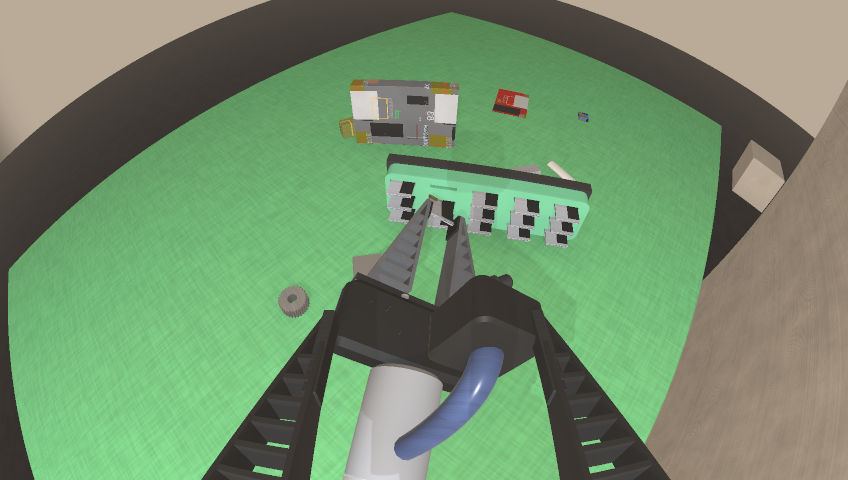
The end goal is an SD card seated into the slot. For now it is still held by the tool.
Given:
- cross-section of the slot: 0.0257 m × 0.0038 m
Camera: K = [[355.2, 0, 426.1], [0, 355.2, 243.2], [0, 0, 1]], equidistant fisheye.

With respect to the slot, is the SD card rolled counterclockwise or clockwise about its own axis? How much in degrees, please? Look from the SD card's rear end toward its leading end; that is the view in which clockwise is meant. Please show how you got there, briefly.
Across its leading end, its midline runs from [428, 194] to [451, 207]
Matched to the slot, that would run from [427, 200] to [453, 201]
So it's rolled about 27° clockwise
Final answer: Clockwise, 27°
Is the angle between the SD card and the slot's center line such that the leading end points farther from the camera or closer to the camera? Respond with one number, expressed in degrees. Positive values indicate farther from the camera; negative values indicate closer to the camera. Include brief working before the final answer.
If it were straight, the SD card would be seen about 45° from end-on
It's seen about 27° from end-on
Its rear end leans 45 - 27 = 18° closer to the camera, so its leading end points farther from the camera
Final answer: +18
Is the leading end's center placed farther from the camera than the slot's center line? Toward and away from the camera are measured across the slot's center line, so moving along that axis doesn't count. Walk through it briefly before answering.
Leading end at [440, 200], slot at [443, 187]
Gap along the axis ≈ 25.2 mm
Pushed straight in, it lands at [444, 182]
Its miss has a component of 5.3 px closer to the camera
Scale that way ≈ 0.77 px/mm
Offset = 5.3 / 0.77 = 6.9 mm
Final answer: No
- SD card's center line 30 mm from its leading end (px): [440, 217]
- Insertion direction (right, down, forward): [0.18, -0.77, 0.61]
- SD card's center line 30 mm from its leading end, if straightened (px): [435, 225]
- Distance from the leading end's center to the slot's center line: 7.0 mm
